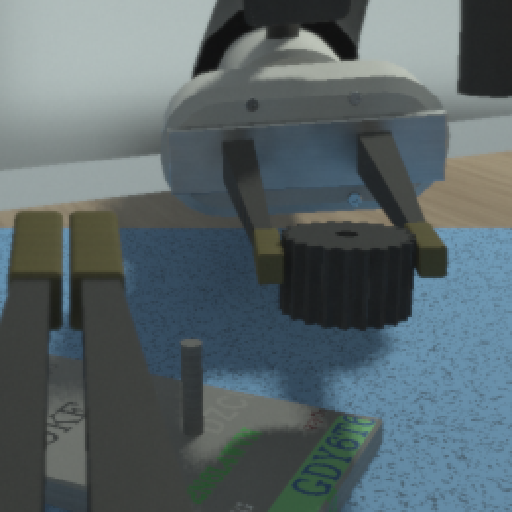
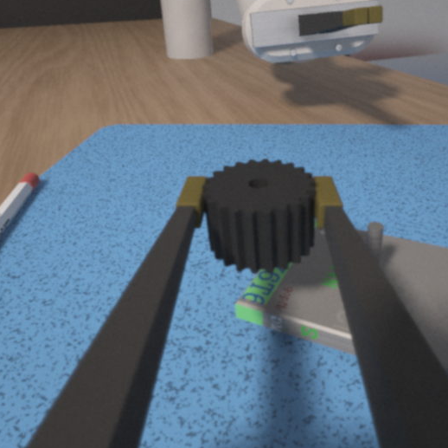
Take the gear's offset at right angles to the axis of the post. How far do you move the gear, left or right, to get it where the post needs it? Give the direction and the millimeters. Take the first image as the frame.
37 mm left
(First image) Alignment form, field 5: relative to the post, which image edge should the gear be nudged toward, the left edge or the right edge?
Left edge
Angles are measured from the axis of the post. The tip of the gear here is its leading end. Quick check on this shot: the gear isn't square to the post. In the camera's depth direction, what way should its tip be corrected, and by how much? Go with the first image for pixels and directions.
Away from the camera, 3°
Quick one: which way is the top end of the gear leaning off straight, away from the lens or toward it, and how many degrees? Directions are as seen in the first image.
Away from the lens, 3°
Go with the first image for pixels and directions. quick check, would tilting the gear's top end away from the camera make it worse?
yes
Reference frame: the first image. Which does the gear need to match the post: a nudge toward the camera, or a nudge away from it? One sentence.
It needs a nudge toward the camera.
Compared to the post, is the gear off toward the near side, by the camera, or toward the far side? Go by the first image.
Toward the far side, 15 mm.
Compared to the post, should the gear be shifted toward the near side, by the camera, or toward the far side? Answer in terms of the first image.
Toward the near side, 15 mm.
